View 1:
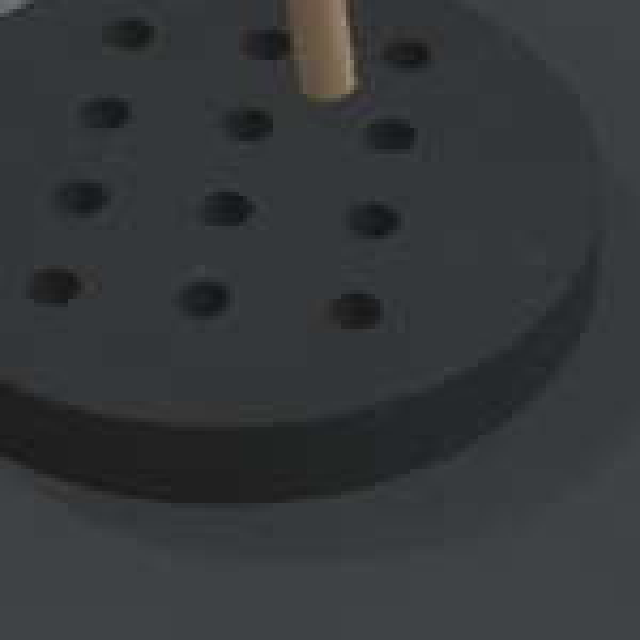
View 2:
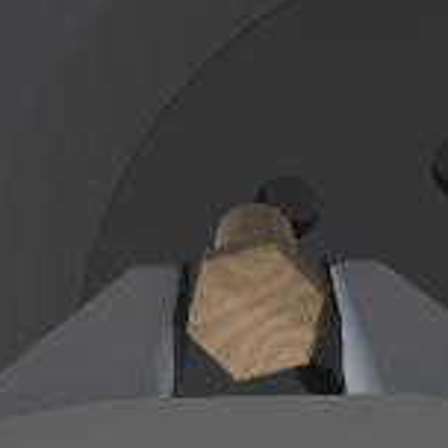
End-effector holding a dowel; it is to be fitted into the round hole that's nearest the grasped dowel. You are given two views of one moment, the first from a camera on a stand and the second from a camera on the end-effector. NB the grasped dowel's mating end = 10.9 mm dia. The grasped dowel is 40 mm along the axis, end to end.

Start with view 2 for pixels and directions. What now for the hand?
Tilt the dowel's back end 6.6 degrees left, pivoting on its tip. Move the dowel 1.0 mm left and 7.6 mm toward the bottom of the picture. Then push it straight in.
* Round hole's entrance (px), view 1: x=354, y=311
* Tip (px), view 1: x=329, y=90
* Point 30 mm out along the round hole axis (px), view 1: x=351, y=201
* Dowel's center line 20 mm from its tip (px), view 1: x=316, y=3
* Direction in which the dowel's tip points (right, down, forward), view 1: [0.09, 0.68, 0.73]
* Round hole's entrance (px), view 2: x=287, y=208
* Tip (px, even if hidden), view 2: x=255, y=238
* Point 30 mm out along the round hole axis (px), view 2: x=271, y=242
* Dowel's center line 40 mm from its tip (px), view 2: x=256, y=313
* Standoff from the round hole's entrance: 63.4 mm
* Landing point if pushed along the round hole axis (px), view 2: x=292, y=167
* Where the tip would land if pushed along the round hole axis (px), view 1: x=337, y=331
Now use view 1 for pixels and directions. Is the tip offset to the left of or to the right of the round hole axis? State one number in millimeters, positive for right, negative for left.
-3.9
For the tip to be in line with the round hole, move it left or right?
Right
